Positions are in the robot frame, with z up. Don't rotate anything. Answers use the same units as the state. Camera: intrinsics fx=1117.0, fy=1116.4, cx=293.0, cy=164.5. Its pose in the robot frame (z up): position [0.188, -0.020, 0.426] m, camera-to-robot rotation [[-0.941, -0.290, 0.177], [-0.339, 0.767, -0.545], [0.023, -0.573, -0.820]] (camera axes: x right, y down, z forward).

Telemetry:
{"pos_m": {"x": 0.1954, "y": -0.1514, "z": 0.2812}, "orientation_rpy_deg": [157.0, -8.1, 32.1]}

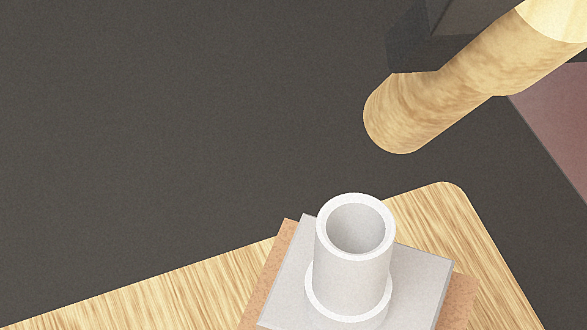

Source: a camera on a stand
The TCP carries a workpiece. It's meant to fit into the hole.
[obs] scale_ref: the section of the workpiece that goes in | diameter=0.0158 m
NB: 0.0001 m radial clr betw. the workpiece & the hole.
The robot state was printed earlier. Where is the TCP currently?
{"x": 0.1954, "y": -0.1514, "z": 0.2812}
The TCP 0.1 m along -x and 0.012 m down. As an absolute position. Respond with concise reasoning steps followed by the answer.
Now at {"x": 0.1954, "y": -0.1514, "z": 0.2812}
Move by {"x": -0.1000, "y": 0.0000, "z": -0.0120}
x: 0.1954 - 0.1000 = 0.0954
y: -0.1514 + 0.0000 = -0.1514
z: 0.2812 - 0.0120 = 0.2692
So: {"x": 0.0954, "y": -0.1514, "z": 0.2692}
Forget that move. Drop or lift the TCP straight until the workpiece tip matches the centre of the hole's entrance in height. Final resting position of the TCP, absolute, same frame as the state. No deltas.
{"x": 0.1954, "y": -0.1514, "z": 0.2216}
